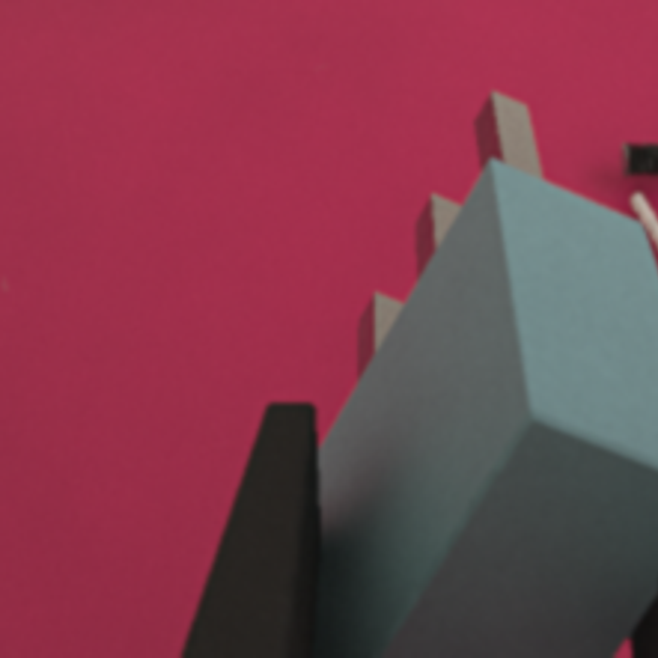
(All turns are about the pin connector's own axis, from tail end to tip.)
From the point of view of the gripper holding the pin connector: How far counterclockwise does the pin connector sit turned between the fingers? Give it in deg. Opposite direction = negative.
-27.7

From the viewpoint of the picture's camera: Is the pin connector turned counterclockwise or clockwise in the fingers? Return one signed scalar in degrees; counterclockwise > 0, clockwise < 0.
-27.7

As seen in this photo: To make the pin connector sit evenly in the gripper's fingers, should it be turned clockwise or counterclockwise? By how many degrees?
Counterclockwise, 27.7°

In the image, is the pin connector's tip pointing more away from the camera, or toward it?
Away
